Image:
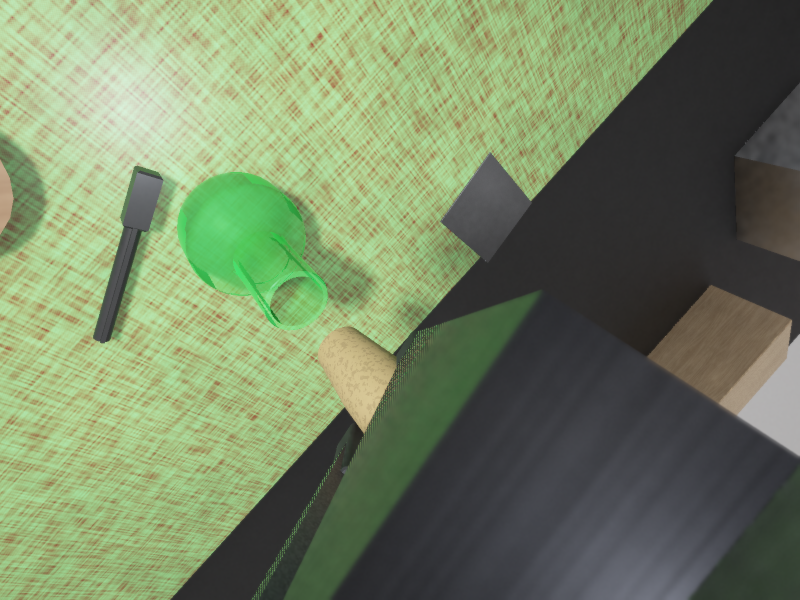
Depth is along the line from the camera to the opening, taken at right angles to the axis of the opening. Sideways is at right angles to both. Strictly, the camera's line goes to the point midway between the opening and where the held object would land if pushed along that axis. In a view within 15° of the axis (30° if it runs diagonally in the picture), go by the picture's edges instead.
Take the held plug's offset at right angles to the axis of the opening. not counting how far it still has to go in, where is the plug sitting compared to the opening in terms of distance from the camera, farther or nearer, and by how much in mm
nearer, 4 mm
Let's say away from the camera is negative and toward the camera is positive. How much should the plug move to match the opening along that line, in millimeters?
-4 mm
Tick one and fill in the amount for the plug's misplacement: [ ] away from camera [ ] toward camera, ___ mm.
Toward camera, 4 mm
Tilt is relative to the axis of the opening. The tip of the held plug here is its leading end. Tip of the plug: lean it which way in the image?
Right
